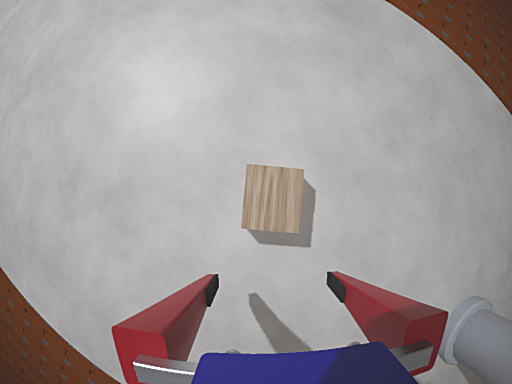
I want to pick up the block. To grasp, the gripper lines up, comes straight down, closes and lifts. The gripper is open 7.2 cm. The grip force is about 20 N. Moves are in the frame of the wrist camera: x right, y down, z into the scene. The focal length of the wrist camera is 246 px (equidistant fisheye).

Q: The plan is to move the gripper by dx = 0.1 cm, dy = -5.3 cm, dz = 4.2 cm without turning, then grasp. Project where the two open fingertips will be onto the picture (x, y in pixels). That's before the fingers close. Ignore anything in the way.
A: (227, 198) and (316, 197)

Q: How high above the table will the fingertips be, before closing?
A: 0.4 cm

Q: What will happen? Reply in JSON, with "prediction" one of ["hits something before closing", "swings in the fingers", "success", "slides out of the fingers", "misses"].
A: {"prediction": "success"}

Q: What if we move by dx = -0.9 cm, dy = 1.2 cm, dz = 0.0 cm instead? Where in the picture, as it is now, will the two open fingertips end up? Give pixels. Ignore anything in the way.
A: (207, 295) and (313, 294)

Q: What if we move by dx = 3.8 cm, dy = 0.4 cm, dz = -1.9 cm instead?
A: (279, 298) and (388, 288)
